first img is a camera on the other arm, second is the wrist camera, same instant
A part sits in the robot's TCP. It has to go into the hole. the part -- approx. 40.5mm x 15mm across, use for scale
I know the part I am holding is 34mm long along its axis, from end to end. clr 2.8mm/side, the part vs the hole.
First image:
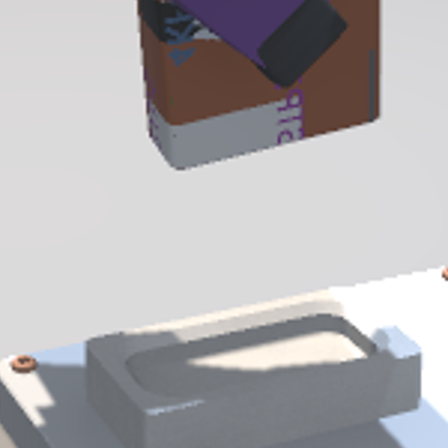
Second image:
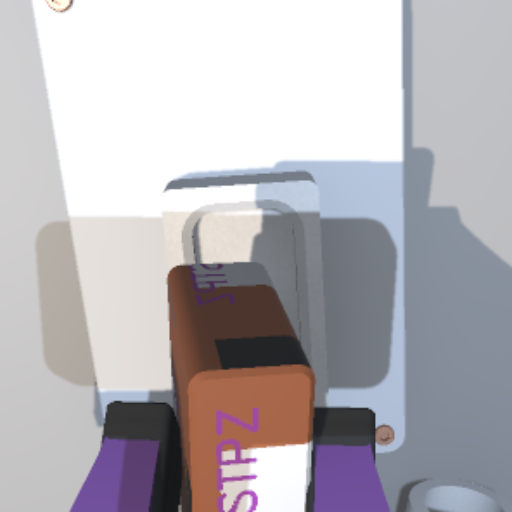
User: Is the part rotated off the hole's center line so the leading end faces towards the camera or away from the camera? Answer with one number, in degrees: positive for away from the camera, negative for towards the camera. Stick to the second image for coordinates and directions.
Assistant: -7
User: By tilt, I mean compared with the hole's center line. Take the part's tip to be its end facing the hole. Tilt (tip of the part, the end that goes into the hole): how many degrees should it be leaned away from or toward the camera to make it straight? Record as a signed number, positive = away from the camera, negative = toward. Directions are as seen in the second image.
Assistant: 7°
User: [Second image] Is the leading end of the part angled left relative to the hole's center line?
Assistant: yes
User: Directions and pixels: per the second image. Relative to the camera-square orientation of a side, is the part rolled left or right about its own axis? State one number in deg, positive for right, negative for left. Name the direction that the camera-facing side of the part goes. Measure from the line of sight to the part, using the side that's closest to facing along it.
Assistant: 12
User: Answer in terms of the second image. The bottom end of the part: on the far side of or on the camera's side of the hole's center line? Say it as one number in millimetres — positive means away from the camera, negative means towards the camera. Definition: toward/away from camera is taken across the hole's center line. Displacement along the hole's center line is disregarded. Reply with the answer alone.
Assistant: -4.0
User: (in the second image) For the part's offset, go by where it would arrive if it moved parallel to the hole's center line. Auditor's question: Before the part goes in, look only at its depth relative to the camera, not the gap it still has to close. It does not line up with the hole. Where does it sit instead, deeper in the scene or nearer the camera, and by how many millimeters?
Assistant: Nearer the camera, 4.0 mm
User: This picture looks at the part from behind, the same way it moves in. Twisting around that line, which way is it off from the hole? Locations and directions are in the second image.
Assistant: Clockwise.
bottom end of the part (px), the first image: (265, 127)
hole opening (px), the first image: (253, 346)
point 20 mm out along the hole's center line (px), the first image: (254, 248)
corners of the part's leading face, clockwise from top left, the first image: (150, 135), (349, 86), (380, 120), (176, 171)
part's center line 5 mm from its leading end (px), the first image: (264, 103)
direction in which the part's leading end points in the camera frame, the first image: [0.07, 0.82, 0.57]
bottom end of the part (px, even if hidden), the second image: (218, 380)
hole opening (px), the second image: (250, 322)
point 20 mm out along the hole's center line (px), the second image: (252, 357)
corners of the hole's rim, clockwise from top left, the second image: (189, 215), (293, 208), (306, 418), (212, 425)
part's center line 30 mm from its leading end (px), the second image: (247, 492)
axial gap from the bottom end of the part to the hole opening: 40.8 mm
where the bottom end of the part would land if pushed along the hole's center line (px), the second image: (223, 303)
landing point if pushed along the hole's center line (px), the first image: (262, 329)
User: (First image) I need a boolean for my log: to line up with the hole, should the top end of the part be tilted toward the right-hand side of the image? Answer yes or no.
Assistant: yes
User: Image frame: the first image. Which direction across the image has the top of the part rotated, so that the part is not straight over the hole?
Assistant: Left
